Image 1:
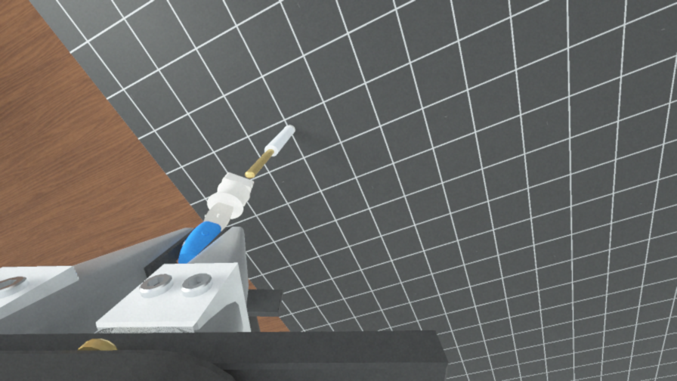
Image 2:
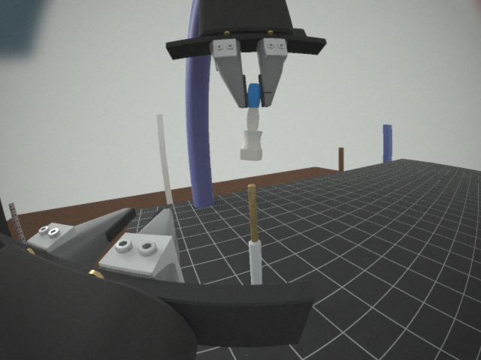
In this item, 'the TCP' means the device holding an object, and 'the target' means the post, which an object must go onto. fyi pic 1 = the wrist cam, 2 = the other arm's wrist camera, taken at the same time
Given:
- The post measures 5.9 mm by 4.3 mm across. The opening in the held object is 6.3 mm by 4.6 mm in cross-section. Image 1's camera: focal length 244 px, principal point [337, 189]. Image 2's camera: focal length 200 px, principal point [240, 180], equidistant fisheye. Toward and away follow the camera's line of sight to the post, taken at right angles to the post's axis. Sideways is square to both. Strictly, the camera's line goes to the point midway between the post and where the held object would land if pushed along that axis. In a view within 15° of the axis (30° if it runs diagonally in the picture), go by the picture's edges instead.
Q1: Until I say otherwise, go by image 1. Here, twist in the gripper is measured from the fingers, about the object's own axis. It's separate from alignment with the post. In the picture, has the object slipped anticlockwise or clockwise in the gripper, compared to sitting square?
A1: clockwise

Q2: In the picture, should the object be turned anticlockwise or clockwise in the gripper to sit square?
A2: anticlockwise

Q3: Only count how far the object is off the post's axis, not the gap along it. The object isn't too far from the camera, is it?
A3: No, it isn't.

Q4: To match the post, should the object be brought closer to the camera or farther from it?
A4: Farther

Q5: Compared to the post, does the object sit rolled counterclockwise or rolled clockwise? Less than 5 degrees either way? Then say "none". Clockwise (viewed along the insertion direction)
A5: Clockwise

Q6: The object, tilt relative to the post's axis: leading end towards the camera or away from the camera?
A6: Away

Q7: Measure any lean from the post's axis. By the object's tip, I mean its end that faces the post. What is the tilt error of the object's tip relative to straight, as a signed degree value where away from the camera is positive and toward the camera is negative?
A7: +5°

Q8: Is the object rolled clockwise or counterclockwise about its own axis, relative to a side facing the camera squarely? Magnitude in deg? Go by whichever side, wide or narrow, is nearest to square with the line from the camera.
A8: Counterclockwise, 12 degrees
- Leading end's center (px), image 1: [238, 186]
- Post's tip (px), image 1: [249, 175]
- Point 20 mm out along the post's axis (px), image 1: [236, 190]
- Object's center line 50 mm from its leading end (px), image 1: [200, 245]
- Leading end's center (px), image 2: [251, 159]
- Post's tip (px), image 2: [251, 184]
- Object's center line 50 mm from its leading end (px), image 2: [254, 94]
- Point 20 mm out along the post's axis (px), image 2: [249, 158]
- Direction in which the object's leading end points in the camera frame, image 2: [-0.04, 0.98, 0.21]
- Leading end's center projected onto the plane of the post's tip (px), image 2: [252, 183]
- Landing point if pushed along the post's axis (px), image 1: [250, 172]

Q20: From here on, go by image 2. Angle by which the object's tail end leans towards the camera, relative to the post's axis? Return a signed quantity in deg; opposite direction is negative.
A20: -1
